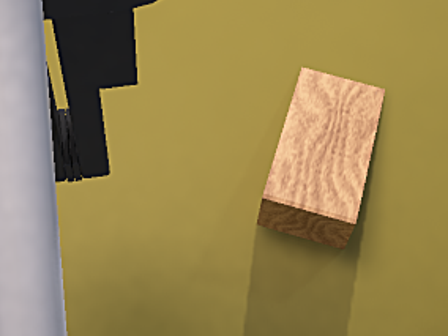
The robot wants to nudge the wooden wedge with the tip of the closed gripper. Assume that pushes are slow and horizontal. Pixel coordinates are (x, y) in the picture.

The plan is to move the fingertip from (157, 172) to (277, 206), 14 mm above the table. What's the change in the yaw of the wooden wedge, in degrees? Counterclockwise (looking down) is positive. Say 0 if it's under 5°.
23
